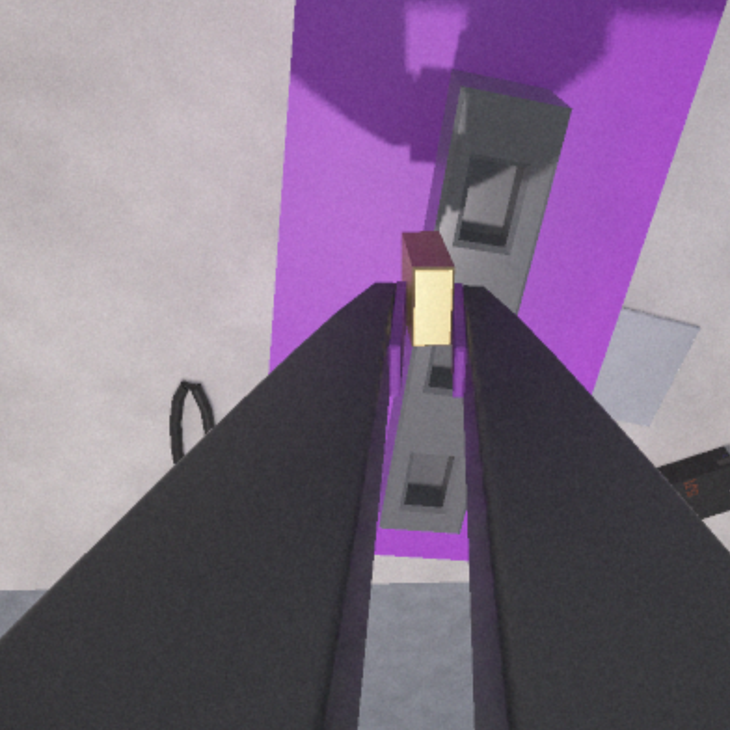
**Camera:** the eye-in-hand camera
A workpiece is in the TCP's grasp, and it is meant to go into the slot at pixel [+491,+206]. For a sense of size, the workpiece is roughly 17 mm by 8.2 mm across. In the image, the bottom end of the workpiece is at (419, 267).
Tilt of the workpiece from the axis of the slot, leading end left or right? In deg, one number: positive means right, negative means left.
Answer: -5.0

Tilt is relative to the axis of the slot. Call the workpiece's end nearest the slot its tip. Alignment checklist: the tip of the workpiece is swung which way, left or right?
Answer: left

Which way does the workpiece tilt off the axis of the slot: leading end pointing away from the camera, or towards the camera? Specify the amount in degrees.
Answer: 0.2 degrees away

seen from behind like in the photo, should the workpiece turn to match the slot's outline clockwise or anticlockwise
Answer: clockwise

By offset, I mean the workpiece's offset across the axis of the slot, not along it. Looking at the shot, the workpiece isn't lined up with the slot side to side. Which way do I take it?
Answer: Right

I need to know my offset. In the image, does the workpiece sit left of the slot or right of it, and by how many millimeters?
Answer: Left of it, 20.1 mm
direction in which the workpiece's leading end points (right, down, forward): [-0.19, -0.47, 0.86]
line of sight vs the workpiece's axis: 22.5 degrees
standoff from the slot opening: 26.2 mm
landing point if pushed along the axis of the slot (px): (416, 227)
